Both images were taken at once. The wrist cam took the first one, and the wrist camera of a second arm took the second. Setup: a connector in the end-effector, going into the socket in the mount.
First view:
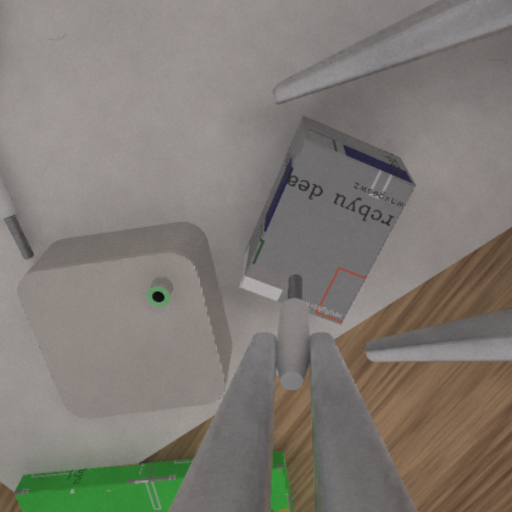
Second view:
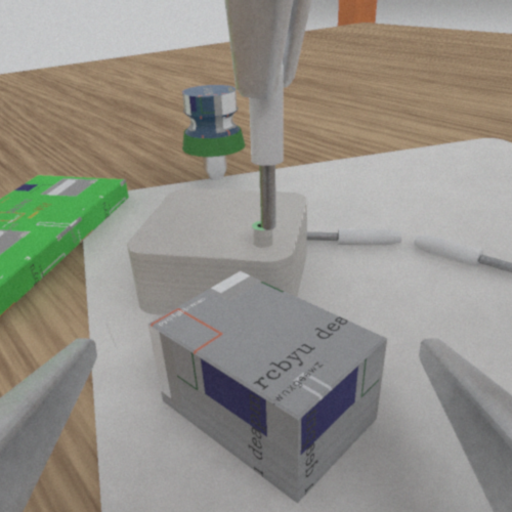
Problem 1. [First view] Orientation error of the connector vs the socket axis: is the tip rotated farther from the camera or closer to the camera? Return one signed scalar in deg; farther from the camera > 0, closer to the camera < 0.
0
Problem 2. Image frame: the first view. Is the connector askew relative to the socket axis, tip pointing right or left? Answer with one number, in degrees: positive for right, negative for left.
1
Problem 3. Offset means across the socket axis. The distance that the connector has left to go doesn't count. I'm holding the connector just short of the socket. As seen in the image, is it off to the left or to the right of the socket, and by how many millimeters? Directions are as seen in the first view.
To the right, 39.9 mm
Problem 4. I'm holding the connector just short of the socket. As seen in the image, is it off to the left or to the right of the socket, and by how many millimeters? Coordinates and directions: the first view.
To the right, 39.9 mm
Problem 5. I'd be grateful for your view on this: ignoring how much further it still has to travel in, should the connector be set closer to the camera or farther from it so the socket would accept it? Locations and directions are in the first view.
farther
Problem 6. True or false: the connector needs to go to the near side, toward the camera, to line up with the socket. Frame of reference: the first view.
False
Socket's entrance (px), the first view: [158, 296]
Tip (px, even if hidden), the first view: [295, 279]
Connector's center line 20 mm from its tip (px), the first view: [294, 315]
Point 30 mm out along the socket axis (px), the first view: [137, 346]
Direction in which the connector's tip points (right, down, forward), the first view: [0.02, -0.46, 0.89]
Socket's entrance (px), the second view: [262, 225]
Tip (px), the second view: [268, 228]
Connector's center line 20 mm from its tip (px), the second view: [267, 152]
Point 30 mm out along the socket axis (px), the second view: [259, 144]
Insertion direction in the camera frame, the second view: [0.04, 0.83, 0.55]
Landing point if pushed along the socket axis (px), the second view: [270, 300]
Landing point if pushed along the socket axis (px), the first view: [295, 246]
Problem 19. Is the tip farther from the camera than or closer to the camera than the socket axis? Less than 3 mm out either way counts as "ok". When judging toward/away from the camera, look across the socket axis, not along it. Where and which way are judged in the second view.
Closer
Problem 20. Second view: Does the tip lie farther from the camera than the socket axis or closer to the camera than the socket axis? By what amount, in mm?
49.2 mm closer
